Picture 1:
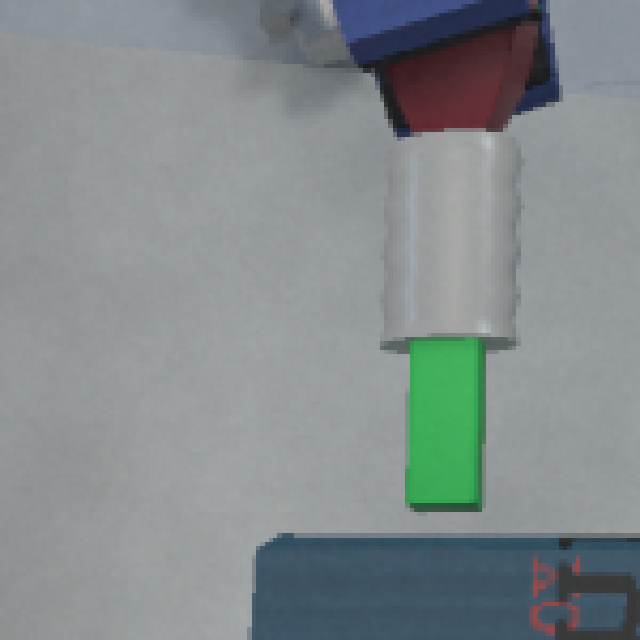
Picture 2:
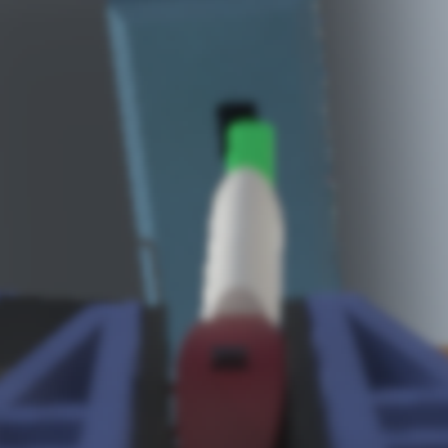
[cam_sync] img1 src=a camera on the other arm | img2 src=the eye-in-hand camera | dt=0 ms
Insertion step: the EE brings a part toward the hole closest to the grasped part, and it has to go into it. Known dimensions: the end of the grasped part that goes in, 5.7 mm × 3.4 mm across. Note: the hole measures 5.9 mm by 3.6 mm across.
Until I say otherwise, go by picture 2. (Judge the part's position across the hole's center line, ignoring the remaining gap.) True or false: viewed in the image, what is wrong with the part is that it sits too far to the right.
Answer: True
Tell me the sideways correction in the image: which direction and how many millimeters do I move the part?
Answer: Left, 1 mm
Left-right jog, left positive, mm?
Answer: 1 mm
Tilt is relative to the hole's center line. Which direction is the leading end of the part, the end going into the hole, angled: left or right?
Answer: right
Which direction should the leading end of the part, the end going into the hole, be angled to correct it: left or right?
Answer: left
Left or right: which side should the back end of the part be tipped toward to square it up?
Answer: Right
